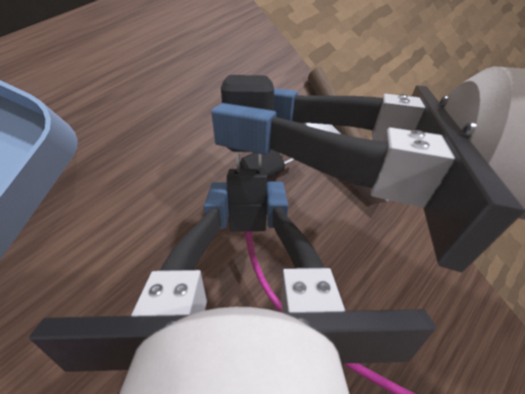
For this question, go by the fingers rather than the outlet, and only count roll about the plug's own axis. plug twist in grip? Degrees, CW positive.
-24°
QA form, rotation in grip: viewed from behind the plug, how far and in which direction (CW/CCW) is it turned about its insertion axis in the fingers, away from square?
24° CCW
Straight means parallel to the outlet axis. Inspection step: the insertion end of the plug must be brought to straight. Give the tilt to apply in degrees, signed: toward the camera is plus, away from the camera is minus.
17°
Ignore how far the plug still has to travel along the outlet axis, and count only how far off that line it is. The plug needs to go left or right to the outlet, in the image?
Left
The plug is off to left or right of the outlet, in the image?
Right
